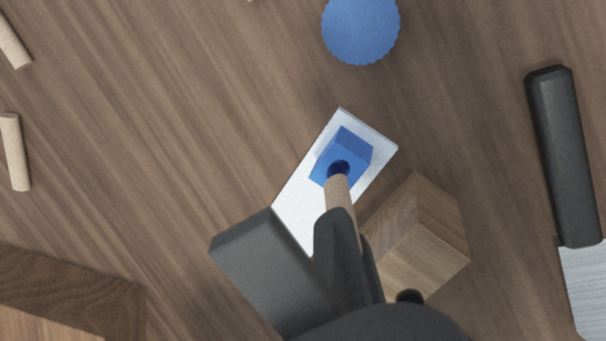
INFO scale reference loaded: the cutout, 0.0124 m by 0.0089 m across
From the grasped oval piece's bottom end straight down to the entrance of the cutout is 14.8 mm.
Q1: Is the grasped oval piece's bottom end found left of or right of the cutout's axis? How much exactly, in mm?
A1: 0 mm

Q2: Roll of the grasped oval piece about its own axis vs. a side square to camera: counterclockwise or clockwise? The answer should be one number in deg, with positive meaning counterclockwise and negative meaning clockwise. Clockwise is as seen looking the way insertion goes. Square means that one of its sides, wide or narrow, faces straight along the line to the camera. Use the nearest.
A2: 36

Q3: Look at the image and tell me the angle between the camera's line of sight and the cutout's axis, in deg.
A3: 26 degrees

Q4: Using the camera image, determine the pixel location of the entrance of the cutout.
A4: (338, 171)

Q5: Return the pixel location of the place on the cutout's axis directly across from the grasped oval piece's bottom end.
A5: (333, 187)

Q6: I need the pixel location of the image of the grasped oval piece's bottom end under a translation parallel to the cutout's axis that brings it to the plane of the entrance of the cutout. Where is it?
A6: (340, 169)

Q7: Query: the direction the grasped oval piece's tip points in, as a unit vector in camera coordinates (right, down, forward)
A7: [0.00, -0.43, 0.90]

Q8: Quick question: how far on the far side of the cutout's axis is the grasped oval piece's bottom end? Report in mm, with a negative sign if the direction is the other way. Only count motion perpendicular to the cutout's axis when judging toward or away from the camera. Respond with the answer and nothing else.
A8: -2

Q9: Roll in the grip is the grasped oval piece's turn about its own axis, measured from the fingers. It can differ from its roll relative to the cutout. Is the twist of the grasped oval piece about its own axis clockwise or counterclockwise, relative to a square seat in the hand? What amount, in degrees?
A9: Counterclockwise, 14 degrees

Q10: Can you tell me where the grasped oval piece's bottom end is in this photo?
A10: (335, 184)

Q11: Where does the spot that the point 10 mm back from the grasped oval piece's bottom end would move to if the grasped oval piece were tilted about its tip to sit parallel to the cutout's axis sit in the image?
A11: (331, 195)

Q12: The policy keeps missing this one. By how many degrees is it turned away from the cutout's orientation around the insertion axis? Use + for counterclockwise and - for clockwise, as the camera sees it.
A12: -13°

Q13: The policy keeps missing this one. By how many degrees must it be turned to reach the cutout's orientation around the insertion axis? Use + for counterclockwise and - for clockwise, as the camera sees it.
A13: 13°

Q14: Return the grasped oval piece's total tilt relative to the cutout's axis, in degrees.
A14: 12 degrees
